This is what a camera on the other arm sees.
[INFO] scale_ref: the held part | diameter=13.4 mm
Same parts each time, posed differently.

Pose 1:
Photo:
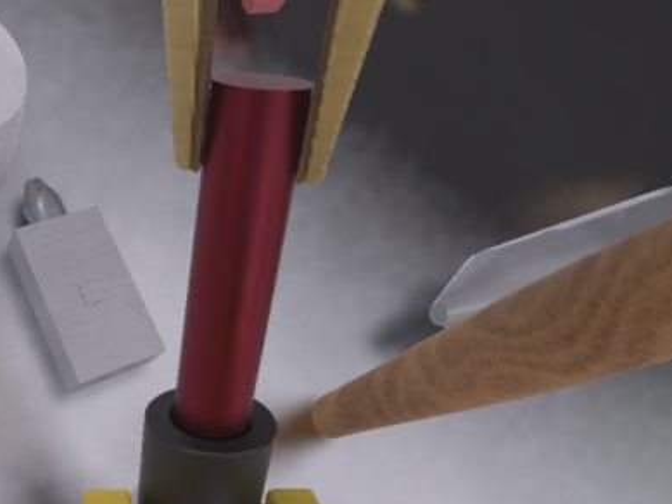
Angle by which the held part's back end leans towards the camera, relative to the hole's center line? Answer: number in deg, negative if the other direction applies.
0
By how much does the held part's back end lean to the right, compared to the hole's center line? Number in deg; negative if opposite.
0
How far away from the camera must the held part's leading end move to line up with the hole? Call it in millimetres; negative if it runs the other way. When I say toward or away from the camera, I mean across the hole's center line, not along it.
0.0

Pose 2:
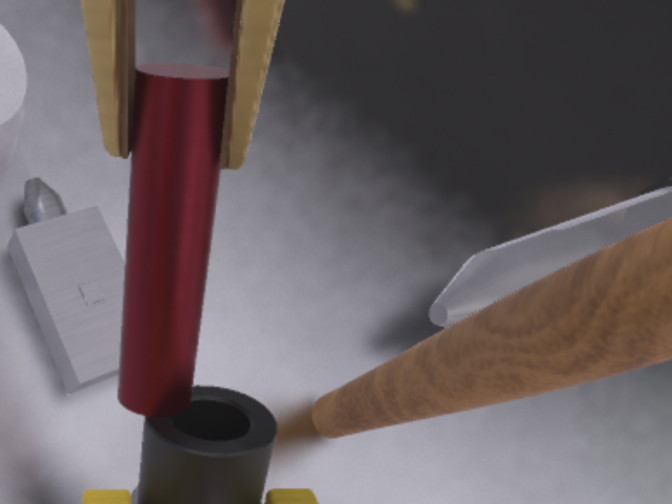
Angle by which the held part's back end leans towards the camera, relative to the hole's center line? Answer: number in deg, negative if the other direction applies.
0
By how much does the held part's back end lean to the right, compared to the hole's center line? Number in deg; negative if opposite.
0
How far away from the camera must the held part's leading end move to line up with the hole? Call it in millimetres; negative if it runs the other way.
-4.3

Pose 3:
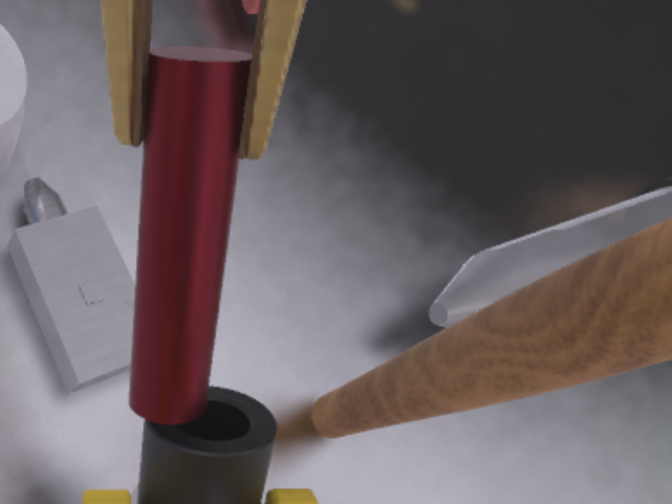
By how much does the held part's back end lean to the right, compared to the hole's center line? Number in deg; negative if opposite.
-1
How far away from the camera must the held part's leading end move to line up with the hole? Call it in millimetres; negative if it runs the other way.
2.0

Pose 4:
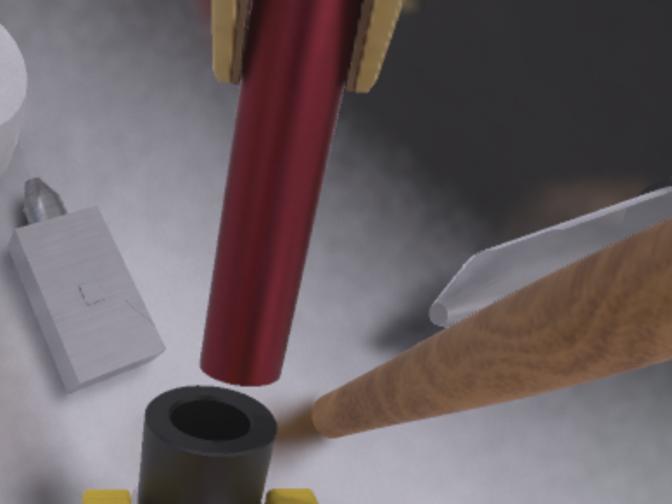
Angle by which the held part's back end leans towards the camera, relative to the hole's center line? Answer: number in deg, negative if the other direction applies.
-3
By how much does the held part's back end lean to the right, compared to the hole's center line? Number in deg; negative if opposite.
0
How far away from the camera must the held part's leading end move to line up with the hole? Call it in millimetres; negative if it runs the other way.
2.1

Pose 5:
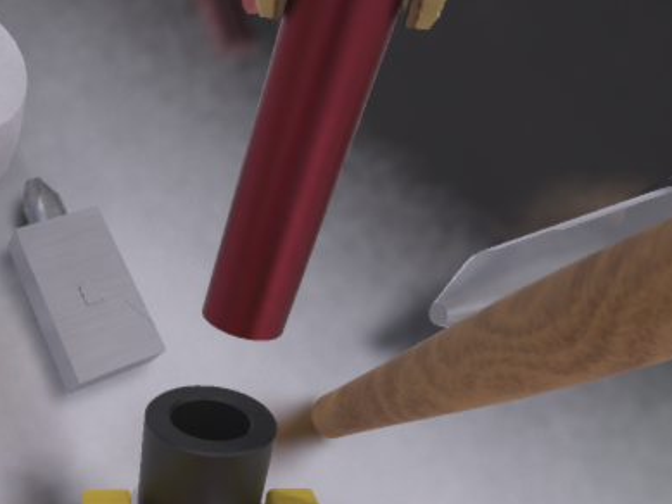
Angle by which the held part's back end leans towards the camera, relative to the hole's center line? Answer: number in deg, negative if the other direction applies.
1
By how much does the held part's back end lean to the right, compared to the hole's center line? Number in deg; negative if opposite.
8
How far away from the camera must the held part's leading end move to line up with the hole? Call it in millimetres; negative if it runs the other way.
0.1

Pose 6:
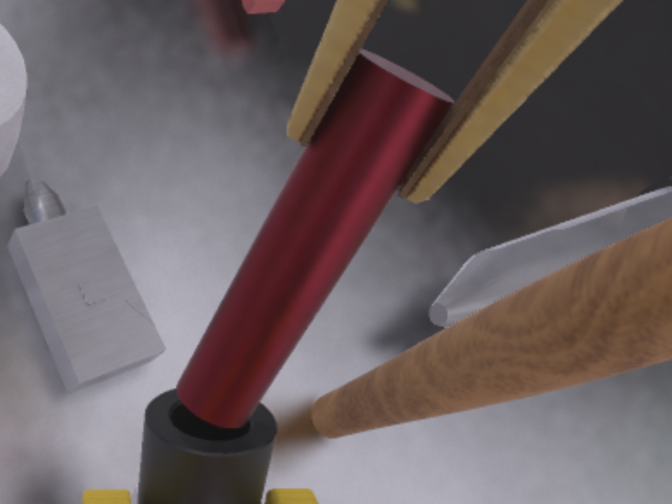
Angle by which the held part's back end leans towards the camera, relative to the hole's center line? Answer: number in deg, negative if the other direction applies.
1
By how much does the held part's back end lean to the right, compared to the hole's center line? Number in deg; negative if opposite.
19
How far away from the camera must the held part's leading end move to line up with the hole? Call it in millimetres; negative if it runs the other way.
4.1
